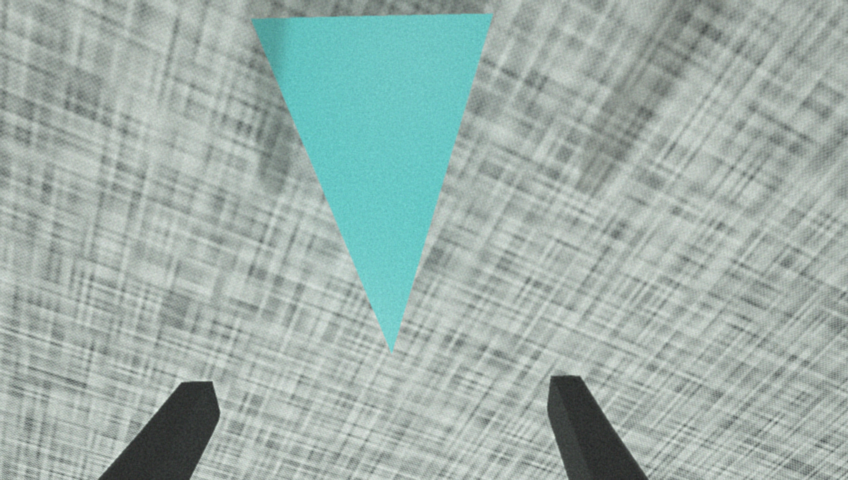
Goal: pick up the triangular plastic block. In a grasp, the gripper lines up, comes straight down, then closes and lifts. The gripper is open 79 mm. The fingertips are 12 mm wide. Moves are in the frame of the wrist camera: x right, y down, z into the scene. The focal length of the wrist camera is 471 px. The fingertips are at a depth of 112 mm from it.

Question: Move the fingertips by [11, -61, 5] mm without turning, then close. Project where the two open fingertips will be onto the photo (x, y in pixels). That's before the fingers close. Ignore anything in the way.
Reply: [270, 146] and [586, 141]

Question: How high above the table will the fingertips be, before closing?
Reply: 11 mm

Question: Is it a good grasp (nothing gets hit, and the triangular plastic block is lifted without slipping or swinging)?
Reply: Yes

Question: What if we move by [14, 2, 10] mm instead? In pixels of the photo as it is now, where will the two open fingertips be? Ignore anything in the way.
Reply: [288, 392] and [592, 387]

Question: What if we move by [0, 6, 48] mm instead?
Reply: [278, 366] and [511, 363]

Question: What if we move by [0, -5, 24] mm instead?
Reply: [252, 350] and [526, 346]
